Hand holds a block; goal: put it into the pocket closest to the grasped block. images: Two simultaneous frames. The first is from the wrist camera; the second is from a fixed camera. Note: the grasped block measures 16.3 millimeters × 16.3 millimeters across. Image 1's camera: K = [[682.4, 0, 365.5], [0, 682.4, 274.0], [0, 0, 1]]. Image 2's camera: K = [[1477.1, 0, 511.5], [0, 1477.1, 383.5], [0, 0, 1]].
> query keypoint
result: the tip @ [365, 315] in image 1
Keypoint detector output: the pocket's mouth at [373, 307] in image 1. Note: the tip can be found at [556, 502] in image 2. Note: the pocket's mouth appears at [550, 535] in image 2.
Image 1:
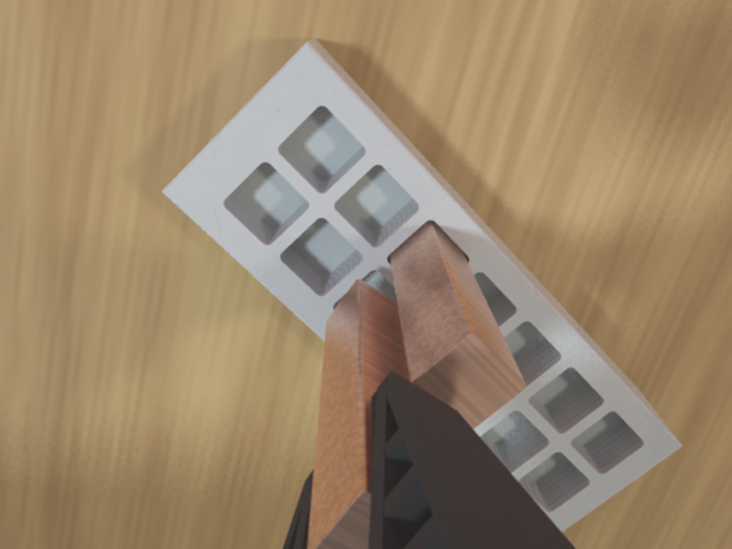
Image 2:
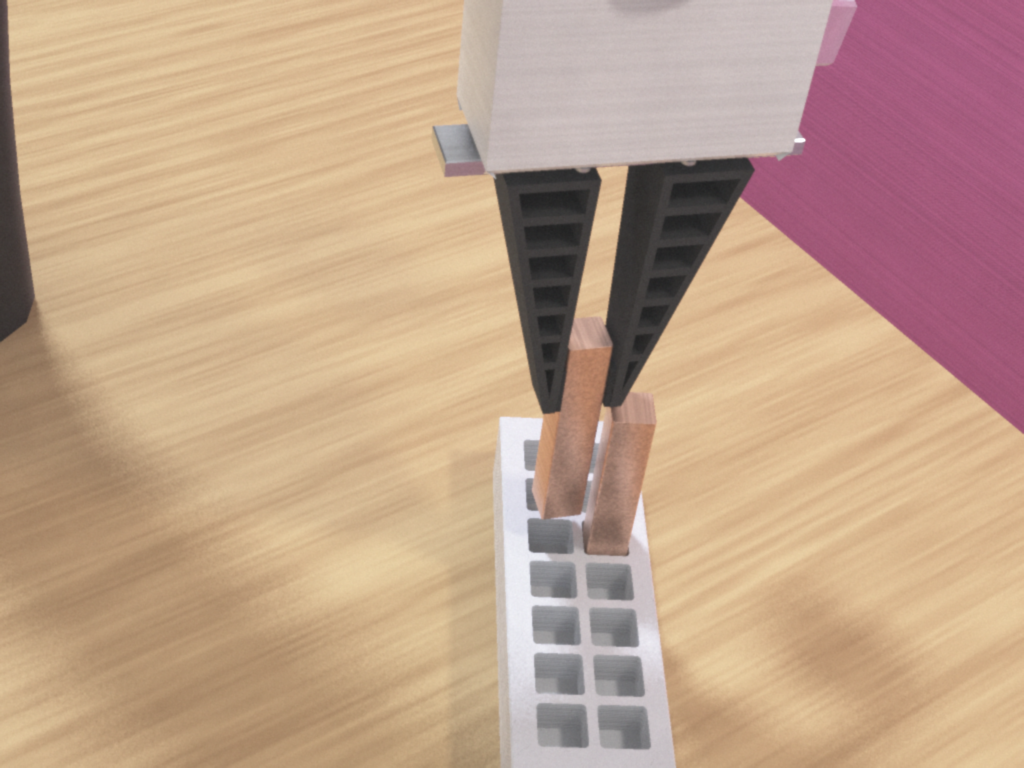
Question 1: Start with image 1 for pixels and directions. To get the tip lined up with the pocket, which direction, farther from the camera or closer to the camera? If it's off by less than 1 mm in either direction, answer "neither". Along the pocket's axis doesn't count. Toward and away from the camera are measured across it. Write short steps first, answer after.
Image 1: tip at [365, 315], pocket at [373, 307]
Image 2: tip at [556, 502], pocket at [550, 535]
Let g be the gap along the axis, d the offset away from image 1's camera, and s the offset to the right in image 1
s ≈ -2.4 mm
In image 1 it looks 2.0 mm out along the axis: 0.4 g + 0.92 d + 0.01 s = 2.0
In image 2 it looks 13.4 mm out along the axis: 0.66 g - 0.65 d - 0.37 s = 13.4
Solving: g = 14.8 mm, d = -4.2 mm
Answer: Farther
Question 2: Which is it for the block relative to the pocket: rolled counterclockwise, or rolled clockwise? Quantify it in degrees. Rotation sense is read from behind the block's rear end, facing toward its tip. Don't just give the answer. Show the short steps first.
Across its tip, its midline runs from [341, 300] to [389, 330]
Matched to the pocket, that would run from [345, 296] to [385, 334]
So it's rolled about 12° counterclockwise
Answer: Counterclockwise, 12°
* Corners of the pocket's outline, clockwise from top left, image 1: [330, 307], [374, 267], [416, 308], [372, 346]
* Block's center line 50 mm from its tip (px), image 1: [370, 413]
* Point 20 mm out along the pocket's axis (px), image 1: [375, 337]
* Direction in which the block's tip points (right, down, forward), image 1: [-0.02, -0.35, 0.94]
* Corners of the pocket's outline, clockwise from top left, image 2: [526, 517], [571, 519], [574, 554], [528, 552]
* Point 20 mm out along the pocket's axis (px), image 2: [556, 502]
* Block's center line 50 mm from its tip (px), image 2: [571, 411]
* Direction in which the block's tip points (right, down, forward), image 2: [-0.09, 0.72, 0.68]
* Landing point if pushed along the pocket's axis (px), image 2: [552, 526]
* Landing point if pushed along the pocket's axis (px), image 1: [364, 295]
